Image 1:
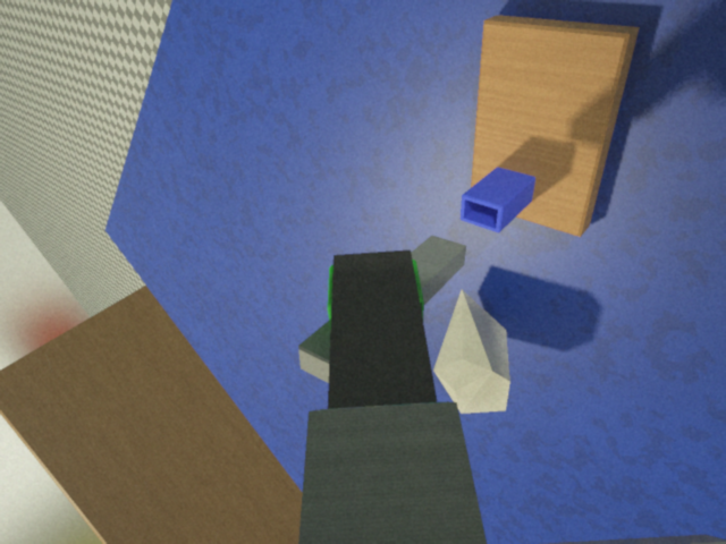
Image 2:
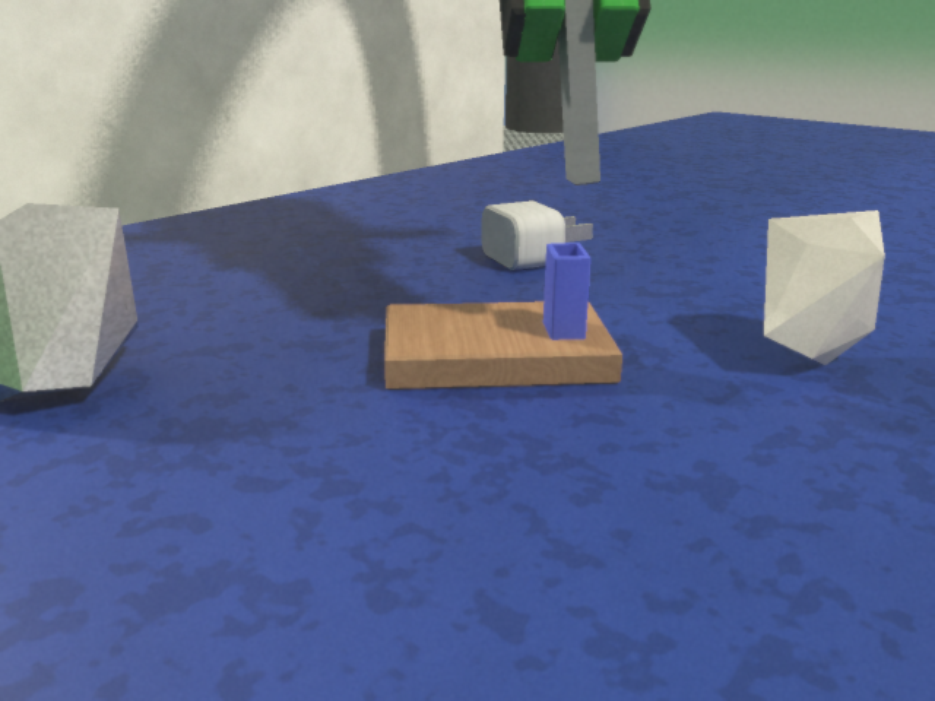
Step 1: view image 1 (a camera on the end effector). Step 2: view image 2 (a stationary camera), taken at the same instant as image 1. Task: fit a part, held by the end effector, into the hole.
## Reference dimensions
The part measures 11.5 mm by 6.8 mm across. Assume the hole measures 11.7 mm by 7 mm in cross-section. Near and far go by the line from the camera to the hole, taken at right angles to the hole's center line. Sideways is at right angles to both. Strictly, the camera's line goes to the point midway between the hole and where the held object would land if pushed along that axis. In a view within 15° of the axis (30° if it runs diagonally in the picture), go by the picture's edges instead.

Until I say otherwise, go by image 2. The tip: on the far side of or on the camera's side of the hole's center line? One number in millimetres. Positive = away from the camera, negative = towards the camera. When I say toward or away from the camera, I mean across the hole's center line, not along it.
0.6

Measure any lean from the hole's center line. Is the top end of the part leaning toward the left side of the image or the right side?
Left side

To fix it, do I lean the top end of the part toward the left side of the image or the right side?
Right side

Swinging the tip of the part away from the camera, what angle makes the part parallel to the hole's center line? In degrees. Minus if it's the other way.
3

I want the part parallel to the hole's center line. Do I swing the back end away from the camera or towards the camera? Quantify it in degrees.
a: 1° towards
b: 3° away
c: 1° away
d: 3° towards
d
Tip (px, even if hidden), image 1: [448, 249]
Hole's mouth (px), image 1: [480, 214]
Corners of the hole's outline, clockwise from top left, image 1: [464, 199], [498, 209], [495, 228], [463, 218]
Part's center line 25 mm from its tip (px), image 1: [406, 288]
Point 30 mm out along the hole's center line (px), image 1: [428, 259]
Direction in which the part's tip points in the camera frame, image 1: [0.57, -0.45, 0.69]
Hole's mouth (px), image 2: [568, 250]
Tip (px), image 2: [583, 181]
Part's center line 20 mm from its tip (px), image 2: [579, 104]
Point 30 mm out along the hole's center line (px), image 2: [574, 138]
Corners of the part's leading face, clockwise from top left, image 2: [568, 180], [589, 178], [598, 183], [576, 185]
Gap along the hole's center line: 18.8 mm
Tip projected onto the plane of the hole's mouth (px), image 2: [578, 249]
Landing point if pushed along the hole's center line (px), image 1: [479, 221]
